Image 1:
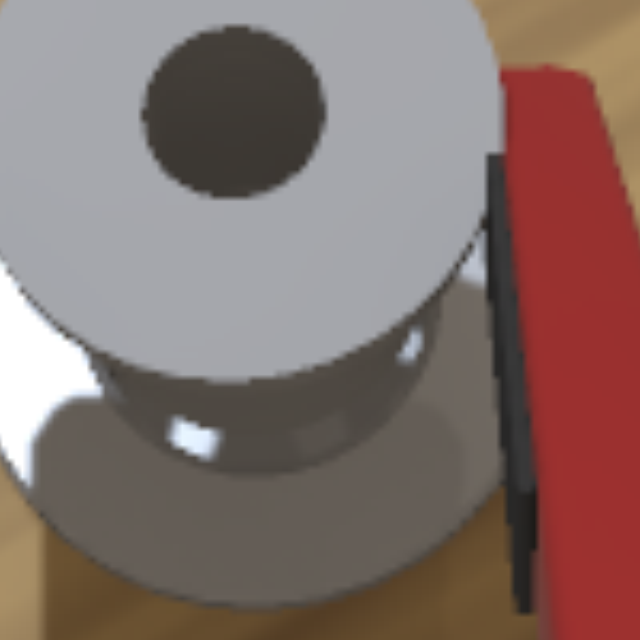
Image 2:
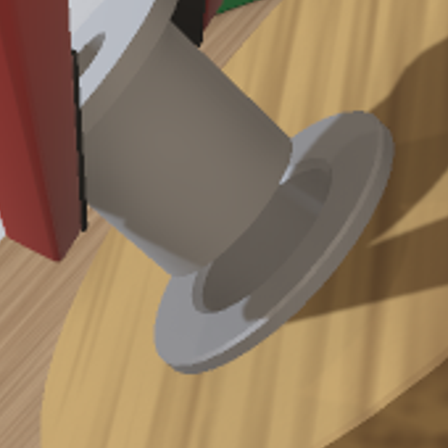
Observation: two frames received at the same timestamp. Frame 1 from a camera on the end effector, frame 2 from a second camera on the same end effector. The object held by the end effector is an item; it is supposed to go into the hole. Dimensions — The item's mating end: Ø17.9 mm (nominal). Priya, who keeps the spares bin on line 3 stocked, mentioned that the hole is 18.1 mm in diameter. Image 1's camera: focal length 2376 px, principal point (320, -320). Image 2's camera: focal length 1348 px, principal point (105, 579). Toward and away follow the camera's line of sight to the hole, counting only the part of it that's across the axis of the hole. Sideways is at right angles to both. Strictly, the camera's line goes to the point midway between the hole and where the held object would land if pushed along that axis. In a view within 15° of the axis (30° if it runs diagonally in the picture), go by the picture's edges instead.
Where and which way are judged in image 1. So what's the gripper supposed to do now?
It's lined up and straight, so push it straight in.
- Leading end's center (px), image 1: (255, 261)
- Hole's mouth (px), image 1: (259, 289)
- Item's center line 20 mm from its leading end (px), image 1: (234, 113)
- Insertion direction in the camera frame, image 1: [0.02, 0.54, 0.84]
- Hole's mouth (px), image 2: (259, 235)
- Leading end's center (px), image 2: (226, 205)
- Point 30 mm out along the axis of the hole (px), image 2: (37, 32)
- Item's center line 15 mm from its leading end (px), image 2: (117, 105)
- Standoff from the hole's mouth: 5 mm
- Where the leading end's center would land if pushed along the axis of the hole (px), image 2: (259, 235)
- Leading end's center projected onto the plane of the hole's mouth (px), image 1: (259, 291)
